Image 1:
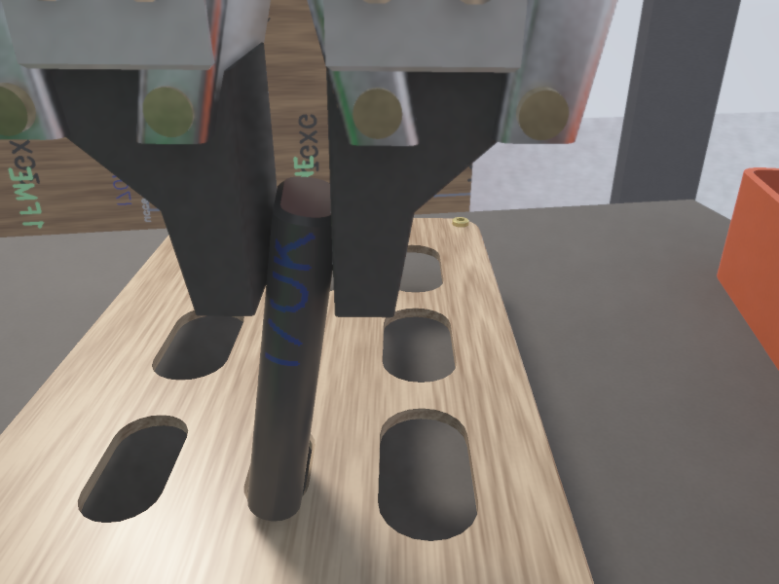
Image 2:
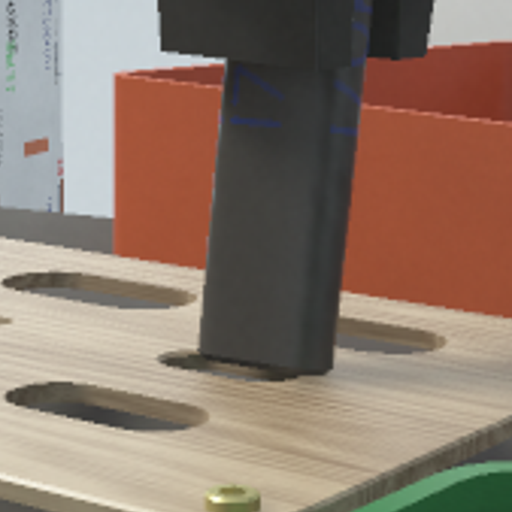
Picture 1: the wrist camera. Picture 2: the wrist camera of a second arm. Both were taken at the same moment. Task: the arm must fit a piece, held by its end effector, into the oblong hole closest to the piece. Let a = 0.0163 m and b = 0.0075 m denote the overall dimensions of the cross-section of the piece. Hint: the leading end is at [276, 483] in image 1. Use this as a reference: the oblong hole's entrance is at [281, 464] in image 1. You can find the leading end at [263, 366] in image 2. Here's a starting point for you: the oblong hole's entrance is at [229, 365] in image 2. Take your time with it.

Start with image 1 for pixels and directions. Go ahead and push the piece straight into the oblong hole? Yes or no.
No. Tilt the piece's rear end 9° left, pivoting on its leading end. Twist it 6° clockwise, as seen from its rear end. Move the piece 1.0 mm right and 4.6 mm away from the camera. Then slide it straight in.
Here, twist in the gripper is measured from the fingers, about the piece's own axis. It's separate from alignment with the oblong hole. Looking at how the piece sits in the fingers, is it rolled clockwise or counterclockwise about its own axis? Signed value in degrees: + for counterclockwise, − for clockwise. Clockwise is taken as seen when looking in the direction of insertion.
6
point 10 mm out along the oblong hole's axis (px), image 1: [276, 412]
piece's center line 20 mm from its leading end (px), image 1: [288, 370]
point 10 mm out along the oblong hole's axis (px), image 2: [231, 278]
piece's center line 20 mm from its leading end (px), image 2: [282, 185]
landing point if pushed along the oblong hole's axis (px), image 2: [263, 371]
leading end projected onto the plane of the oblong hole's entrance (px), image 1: [276, 486]
